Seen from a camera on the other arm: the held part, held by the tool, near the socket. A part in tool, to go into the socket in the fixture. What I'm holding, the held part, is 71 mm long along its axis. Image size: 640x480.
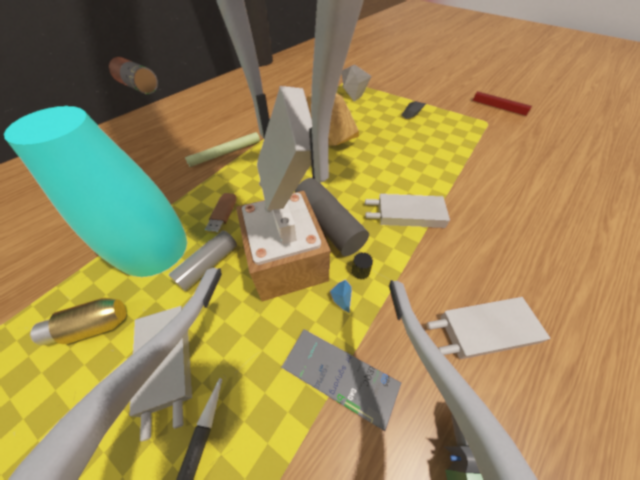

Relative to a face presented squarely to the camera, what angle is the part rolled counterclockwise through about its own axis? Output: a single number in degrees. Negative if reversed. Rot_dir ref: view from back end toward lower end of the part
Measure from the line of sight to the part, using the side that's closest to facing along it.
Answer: 32
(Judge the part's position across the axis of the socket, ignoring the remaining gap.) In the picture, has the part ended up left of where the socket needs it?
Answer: Yes
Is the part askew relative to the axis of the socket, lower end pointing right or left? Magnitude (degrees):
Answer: left, 17°
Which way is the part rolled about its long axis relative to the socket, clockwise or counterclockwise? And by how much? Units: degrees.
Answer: 0°
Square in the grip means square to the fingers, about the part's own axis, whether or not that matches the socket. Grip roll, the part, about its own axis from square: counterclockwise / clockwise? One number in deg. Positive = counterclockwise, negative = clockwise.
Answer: -14
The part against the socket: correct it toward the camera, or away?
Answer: toward the camera
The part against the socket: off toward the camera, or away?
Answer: away
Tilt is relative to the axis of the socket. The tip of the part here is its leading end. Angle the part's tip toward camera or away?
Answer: toward
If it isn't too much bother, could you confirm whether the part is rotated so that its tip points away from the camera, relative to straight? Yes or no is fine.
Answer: Yes
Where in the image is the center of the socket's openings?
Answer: x=281, y=211
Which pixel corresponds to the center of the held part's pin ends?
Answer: x=265, y=196
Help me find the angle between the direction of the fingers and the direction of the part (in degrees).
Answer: 34°
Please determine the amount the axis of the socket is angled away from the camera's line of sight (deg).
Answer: 44°
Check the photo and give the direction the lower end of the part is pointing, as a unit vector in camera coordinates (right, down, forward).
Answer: [-0.37, 0.29, 0.88]
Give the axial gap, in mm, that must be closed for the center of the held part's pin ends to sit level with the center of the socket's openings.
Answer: 6 mm
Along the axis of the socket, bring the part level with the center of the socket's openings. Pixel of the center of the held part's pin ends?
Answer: x=267, y=203
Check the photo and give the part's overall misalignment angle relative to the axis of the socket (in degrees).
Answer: 29°
